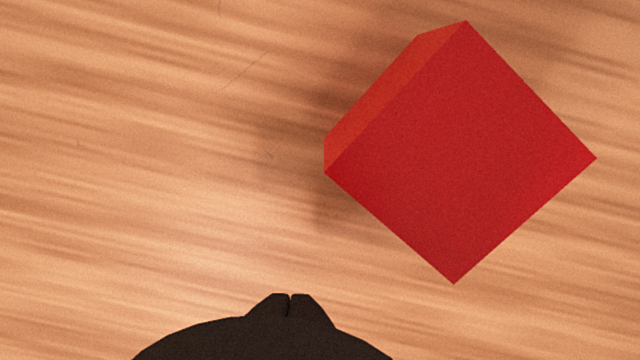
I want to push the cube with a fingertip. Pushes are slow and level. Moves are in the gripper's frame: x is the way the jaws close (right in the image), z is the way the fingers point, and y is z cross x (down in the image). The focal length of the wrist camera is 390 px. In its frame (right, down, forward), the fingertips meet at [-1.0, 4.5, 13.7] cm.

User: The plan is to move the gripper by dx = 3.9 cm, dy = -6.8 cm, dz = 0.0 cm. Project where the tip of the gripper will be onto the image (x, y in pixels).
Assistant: [419, 117]

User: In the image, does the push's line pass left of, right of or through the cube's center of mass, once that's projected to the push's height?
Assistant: Left of it

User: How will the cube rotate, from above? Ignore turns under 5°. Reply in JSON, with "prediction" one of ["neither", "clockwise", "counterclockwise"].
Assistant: {"prediction": "clockwise"}

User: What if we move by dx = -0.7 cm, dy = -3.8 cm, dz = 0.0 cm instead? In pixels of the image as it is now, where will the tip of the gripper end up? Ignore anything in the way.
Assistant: [267, 206]

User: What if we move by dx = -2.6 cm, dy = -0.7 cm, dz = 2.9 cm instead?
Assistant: [234, 250]
